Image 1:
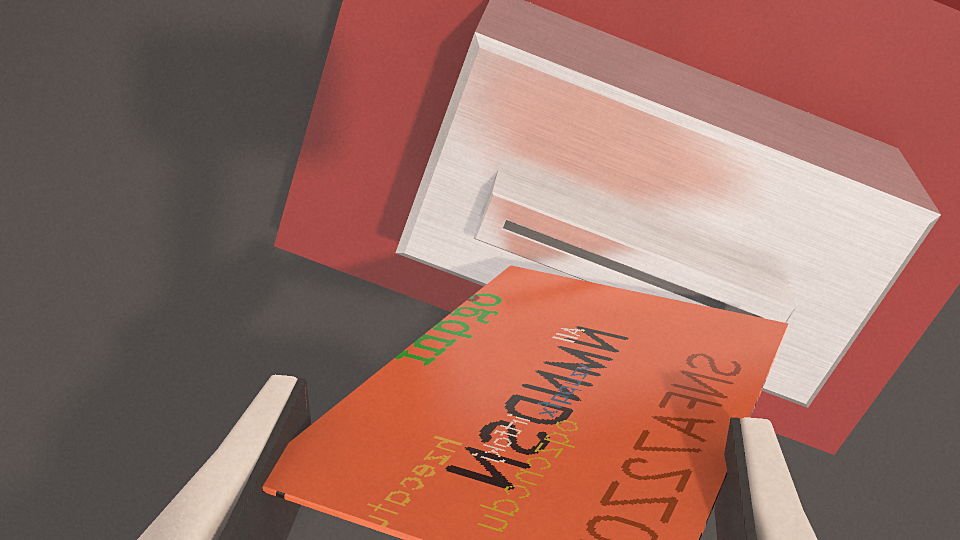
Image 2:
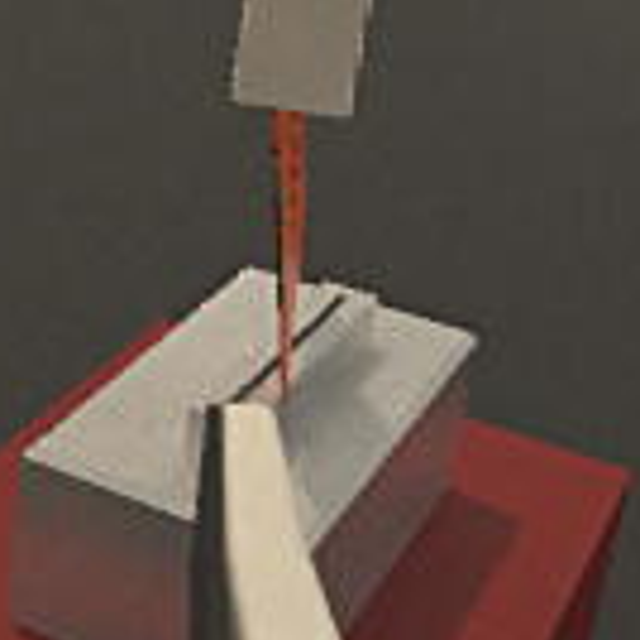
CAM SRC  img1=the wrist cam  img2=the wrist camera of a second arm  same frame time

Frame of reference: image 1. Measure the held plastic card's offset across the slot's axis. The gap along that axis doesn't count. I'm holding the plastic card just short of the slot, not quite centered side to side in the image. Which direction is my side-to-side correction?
Leftward.
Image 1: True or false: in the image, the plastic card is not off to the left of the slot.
True
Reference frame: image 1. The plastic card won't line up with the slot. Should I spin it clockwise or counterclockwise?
Spin it 19.2° clockwise.
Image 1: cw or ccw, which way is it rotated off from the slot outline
ccw
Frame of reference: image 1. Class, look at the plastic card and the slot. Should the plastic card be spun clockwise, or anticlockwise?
clockwise
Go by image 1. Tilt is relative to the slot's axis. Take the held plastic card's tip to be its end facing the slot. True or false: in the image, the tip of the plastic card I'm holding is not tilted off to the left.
True
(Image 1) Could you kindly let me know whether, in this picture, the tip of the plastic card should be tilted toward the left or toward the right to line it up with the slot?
The tip should be tilted toward the left.
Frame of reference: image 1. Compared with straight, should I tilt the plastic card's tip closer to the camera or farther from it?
Closer to the camera.
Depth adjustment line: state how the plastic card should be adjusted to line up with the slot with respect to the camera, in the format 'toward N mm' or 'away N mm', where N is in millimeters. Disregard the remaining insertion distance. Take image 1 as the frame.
away 0.6 mm
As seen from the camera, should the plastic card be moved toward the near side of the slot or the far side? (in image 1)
far
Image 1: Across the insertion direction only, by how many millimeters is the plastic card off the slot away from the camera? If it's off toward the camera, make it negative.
-0.6 mm
